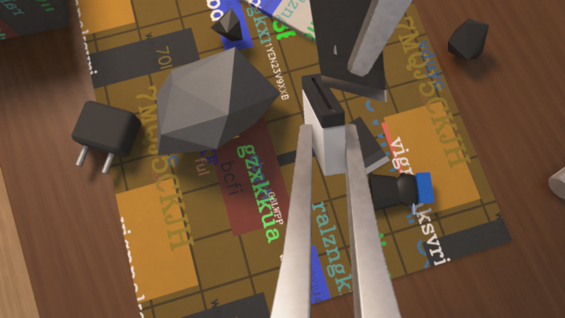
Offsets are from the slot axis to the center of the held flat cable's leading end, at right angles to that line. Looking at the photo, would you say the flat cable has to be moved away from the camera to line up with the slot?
Yes

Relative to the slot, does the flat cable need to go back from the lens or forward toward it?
Back from the lens, 5.2 mm.

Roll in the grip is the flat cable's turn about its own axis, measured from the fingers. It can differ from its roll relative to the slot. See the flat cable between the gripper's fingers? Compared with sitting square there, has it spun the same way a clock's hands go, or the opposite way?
It has spun the opposite way to a clock's hands, by 30°.

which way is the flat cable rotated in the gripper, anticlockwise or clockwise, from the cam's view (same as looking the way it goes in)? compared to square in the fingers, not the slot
anticlockwise

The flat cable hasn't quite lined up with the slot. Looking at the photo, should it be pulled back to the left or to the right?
It should be pulled back to the left.

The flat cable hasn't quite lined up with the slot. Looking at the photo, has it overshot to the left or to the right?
It has overshot to the right.

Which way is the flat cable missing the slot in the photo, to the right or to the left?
It's missing it to the right.

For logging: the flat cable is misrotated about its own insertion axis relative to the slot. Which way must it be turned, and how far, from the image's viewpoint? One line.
clockwise 30 degrees

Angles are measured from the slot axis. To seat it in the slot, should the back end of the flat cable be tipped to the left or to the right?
right
